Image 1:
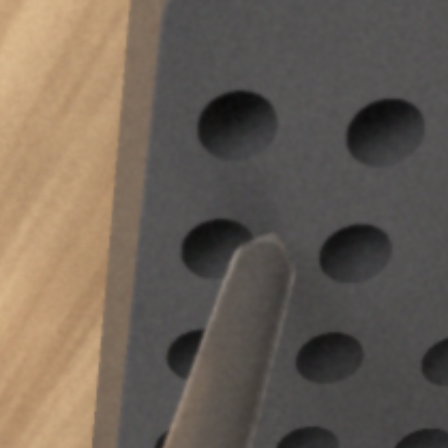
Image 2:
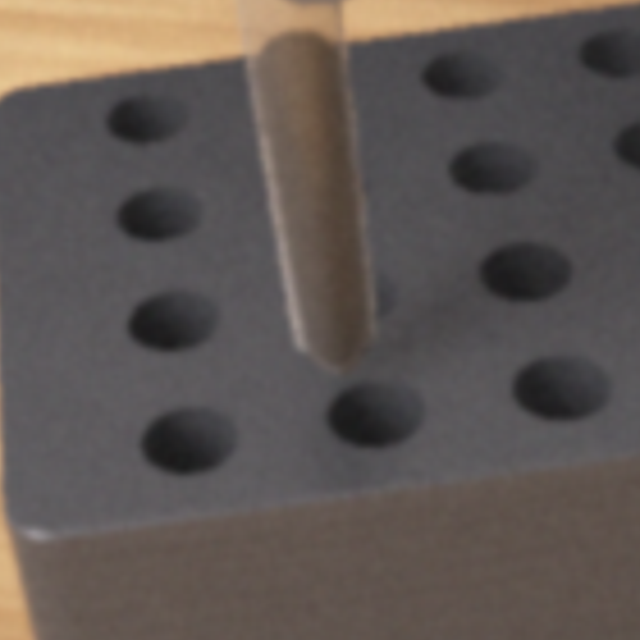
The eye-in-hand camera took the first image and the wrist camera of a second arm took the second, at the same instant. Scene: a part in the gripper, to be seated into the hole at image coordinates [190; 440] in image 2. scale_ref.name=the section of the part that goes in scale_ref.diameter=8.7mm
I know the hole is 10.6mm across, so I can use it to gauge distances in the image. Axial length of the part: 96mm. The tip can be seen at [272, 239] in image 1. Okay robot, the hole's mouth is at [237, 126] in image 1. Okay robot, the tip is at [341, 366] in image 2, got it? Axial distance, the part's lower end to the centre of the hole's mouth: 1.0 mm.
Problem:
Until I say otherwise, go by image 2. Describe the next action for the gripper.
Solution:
Swing the part's rear end 2.5 degrees right and 18.7 degrees to the far side, pivoting on its tip. Shift the part 17 mm left and 8 mm to the near side. Then guide it straight in.
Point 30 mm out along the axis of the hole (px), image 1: [274, 266]
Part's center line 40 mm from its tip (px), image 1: [214, 425]
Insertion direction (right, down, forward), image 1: [-0.07, -0.57, 0.82]
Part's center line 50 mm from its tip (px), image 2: [301, 86]
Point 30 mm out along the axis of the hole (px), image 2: [156, 213]
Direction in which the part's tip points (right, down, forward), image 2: [0.10, 0.46, 0.88]
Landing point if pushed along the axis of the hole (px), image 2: [341, 373]
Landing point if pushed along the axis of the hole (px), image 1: [270, 235]
